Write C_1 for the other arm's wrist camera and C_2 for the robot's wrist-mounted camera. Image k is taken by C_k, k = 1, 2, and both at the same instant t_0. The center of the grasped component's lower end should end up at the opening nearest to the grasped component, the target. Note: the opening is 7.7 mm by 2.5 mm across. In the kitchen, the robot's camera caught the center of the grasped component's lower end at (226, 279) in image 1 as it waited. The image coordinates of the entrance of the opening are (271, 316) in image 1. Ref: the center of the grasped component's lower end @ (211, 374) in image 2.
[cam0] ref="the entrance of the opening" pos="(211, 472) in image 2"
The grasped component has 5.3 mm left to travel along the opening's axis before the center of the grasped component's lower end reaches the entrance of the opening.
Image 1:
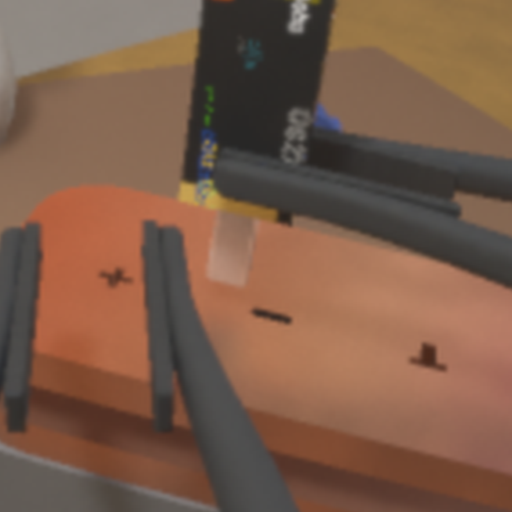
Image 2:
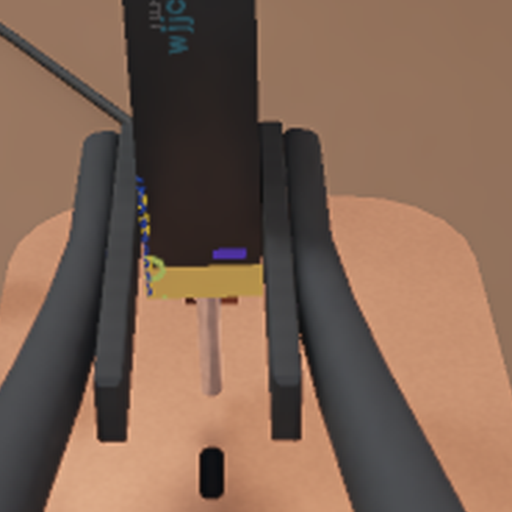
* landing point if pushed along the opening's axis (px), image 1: (222, 303)
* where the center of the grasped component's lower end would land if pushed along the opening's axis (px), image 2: (212, 412)
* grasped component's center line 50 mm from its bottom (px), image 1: (270, 9)
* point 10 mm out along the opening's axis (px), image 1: (281, 269)
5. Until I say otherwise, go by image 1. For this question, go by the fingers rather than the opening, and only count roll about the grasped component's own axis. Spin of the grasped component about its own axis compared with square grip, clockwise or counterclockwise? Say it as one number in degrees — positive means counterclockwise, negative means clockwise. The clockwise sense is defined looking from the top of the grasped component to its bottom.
0
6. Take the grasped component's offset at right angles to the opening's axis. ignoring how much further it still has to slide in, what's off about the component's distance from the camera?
it's too far
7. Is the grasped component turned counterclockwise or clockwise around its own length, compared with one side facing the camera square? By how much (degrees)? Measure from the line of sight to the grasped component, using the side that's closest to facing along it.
Hard to tell from this view: somewhere between 16° clockwise and 19° counterclockwise. I'd look again from closer, or from another side.
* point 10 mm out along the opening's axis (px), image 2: (210, 397)
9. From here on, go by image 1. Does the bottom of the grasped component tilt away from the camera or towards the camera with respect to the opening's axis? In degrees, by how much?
away, 1°
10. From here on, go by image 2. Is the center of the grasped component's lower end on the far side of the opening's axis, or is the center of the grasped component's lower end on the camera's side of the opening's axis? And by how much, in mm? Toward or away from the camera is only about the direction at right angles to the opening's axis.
far side, 9.1 mm
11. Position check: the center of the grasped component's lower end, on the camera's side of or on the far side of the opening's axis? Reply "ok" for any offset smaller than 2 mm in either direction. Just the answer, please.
far side
